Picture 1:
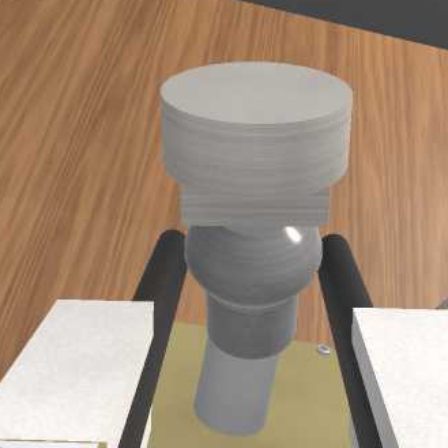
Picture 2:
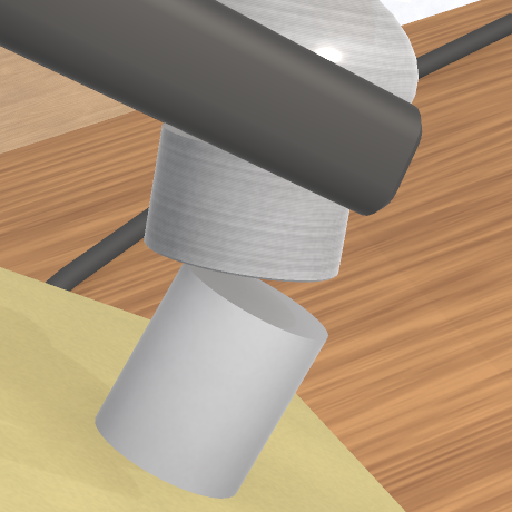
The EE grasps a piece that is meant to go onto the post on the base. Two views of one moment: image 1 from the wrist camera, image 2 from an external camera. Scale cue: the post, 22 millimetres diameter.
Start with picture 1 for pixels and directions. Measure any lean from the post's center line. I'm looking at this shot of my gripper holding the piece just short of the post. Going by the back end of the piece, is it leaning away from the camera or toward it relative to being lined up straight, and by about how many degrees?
Toward the camera, 18°
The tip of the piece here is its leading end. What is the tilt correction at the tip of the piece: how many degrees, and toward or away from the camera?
18° toward the camera
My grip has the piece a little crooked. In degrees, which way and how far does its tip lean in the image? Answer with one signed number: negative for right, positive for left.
-8°
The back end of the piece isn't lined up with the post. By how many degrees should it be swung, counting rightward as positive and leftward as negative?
+8°
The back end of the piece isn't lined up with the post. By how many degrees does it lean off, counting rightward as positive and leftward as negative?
-8°
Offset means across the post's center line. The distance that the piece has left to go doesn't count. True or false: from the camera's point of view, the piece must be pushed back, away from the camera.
True
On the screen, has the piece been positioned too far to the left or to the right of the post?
It has been positioned too far to the right.
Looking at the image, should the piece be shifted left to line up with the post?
Yes
